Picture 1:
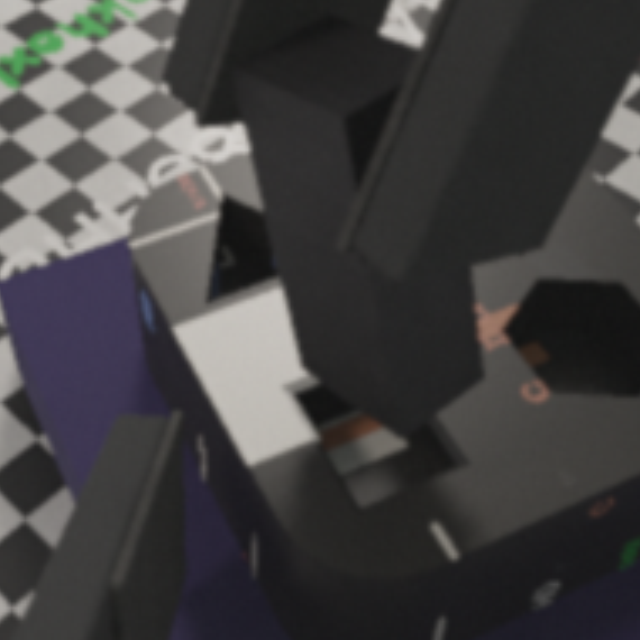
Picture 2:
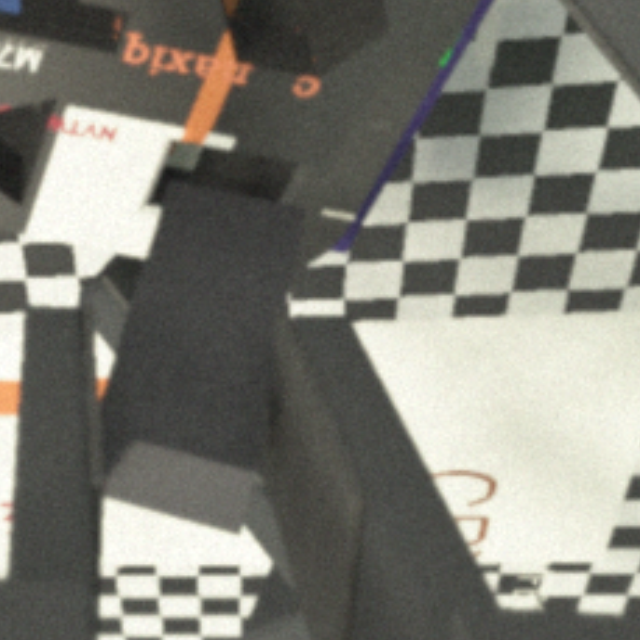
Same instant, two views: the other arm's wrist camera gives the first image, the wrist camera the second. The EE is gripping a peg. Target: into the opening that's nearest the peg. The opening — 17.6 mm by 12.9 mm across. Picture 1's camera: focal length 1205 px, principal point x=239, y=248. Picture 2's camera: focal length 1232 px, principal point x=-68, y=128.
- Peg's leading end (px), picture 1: x=390, y=373
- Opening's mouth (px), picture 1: x=372, y=423
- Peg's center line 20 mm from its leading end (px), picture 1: x=364, y=231
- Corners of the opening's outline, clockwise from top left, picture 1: x=291, y=389, x=383, y=352, x=459, y=460, x=361, y=503
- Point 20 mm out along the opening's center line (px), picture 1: x=383, y=316
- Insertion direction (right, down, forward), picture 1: [0.03, 0.68, 0.74]
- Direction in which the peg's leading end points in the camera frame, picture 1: [0.20, 0.79, 0.57]
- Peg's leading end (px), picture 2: x=232, y=228
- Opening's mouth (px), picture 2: x=221, y=189
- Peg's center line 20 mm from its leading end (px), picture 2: x=202, y=343
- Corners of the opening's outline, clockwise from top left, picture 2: x=173, y=143, x=300, y=168, x=266, y=233, x=145, y=210
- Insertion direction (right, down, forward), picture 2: [0.09, -0.65, 0.76]
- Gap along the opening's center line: 9 mm
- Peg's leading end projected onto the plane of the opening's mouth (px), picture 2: x=225, y=181
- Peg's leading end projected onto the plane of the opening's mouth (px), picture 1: x=385, y=419
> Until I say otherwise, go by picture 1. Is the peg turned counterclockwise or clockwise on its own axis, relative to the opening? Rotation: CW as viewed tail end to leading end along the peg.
Counterclockwise
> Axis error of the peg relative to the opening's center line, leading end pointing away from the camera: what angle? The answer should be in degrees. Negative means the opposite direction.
-10
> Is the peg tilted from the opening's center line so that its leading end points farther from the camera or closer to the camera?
Closer
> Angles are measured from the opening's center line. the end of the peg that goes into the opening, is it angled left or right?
right
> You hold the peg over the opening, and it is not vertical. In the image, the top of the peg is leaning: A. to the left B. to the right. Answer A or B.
A
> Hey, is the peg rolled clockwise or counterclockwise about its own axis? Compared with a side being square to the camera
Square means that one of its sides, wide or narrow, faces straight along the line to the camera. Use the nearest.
Counterclockwise
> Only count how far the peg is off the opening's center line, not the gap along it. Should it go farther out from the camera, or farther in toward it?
Farther in toward the camera, 1 mm.
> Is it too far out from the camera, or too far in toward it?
Too far out from the camera, 1 mm.
